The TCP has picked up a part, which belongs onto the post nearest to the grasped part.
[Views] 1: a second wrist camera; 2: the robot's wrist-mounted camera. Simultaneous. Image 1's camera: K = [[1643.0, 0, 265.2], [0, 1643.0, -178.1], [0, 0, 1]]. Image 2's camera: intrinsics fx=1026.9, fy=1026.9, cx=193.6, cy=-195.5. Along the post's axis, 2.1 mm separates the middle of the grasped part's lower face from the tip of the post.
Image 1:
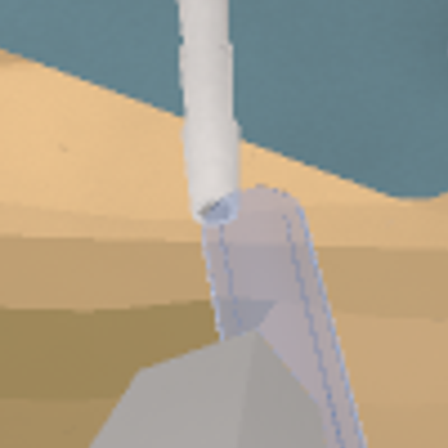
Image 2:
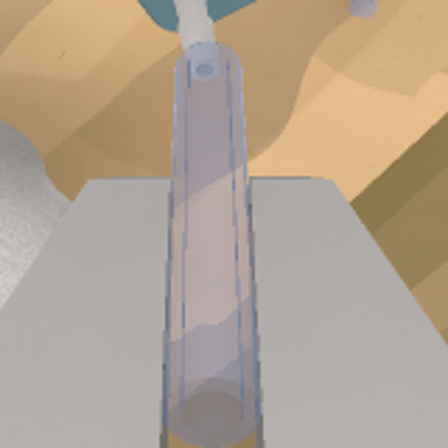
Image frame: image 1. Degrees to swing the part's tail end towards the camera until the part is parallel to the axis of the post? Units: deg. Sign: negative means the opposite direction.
-13

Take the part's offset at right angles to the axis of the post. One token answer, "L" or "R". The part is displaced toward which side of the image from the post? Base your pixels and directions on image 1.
R

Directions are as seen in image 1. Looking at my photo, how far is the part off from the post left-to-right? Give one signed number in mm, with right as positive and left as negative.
+2 mm

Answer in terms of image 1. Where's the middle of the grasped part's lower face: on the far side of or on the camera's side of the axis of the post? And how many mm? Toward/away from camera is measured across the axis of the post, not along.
1 mm to the camera's side

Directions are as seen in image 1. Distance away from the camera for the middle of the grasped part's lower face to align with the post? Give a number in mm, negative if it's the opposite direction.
+1

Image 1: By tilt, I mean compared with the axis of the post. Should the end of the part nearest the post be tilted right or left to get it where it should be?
right

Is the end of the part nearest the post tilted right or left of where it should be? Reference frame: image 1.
left
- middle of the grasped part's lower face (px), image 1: (253, 225)
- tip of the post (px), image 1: (215, 211)
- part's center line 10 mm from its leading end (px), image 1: (278, 338)
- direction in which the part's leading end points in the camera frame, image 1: [-0.16, -0.46, 0.87]
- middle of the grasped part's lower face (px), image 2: (208, 67)
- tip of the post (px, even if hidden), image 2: (204, 70)
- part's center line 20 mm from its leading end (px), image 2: (210, 208)
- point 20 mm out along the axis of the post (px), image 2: (240, 232)
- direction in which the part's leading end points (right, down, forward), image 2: [0.01, -0.37, 0.93]
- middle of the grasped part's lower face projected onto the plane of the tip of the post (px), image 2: (205, 52)
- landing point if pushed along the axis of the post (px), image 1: (251, 198)

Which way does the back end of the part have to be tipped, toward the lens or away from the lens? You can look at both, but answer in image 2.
Away from the lens
